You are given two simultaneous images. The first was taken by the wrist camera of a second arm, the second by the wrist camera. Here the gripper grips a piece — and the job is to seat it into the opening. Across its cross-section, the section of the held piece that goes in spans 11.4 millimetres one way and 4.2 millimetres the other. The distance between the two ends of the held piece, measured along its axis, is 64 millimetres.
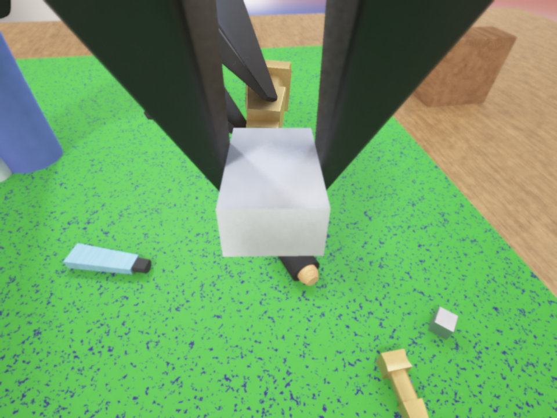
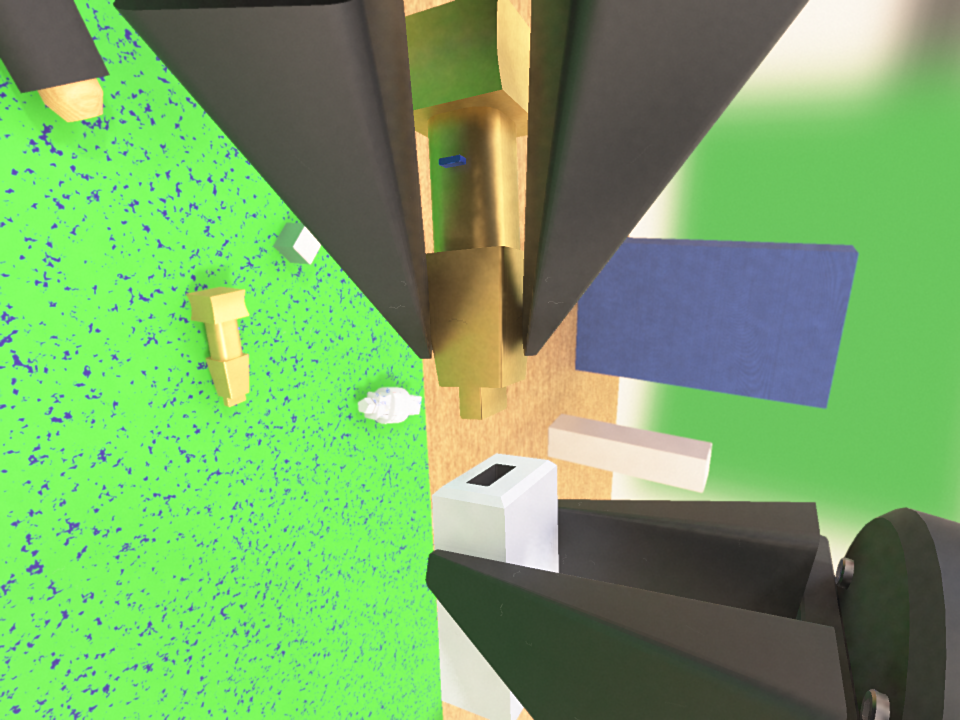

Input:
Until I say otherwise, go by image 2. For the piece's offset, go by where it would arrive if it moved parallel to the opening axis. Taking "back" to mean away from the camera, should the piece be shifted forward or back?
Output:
back
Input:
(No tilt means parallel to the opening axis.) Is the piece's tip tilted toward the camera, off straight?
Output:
Yes.
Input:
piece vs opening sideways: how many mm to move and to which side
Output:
1.0 mm, right
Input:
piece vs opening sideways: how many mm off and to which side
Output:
1.0 mm, left
